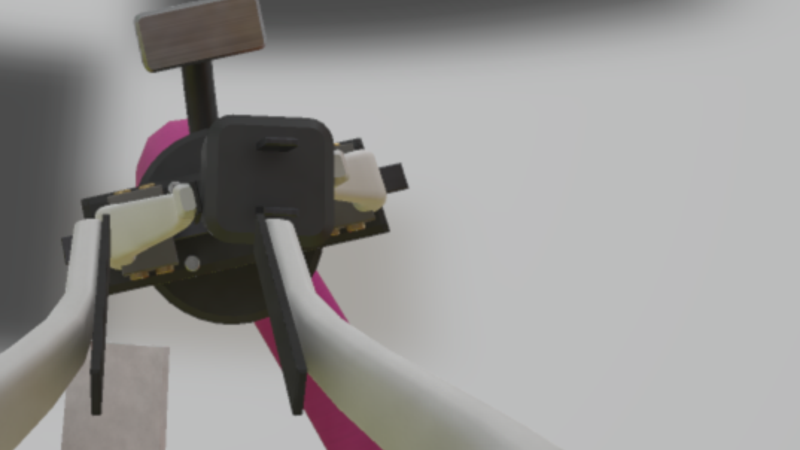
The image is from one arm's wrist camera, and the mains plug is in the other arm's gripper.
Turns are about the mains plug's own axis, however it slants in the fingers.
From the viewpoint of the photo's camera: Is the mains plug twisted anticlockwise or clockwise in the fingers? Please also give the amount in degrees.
clockwise, 15 degrees
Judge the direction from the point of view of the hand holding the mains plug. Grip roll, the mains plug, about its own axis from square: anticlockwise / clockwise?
anticlockwise
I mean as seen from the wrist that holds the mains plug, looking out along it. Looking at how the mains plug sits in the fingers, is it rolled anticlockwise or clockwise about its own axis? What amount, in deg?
anticlockwise, 15 degrees
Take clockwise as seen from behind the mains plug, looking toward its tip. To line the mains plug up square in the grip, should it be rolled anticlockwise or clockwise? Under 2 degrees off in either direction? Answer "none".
clockwise
